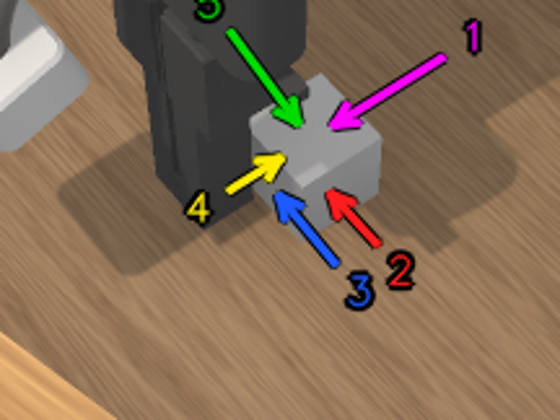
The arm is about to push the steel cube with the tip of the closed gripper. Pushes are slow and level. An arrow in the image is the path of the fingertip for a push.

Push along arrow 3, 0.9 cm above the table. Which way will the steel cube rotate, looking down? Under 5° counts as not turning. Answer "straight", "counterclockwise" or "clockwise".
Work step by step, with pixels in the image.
The push goes from (334, 263) to (279, 196).
In the image, it goes mostly up.
The center of mass is at (311, 158). Projected to the push's height, it's at (311, 171).
The push's line passes left of the center of mass.
Pushing up, left of the center of mass, turns it clockwise.
Answer: clockwise
